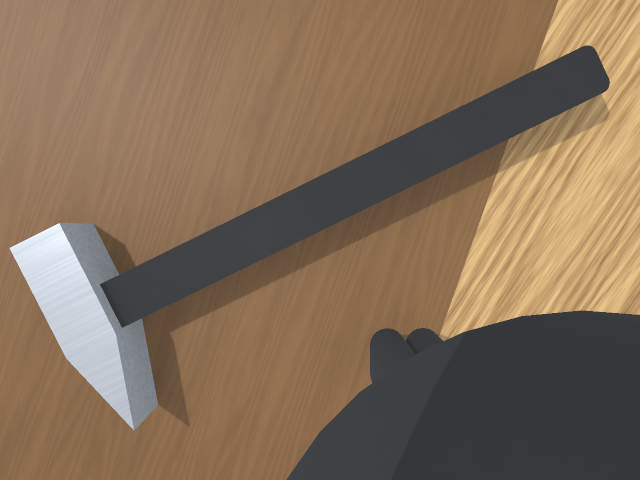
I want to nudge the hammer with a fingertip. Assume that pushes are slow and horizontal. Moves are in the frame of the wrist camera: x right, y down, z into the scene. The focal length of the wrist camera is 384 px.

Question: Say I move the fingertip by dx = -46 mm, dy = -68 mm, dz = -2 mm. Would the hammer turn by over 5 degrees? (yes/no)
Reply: yes

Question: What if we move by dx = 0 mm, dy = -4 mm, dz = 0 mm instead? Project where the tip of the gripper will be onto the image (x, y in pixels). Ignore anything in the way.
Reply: (404, 348)

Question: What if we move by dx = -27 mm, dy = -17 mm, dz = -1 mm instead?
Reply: (332, 314)
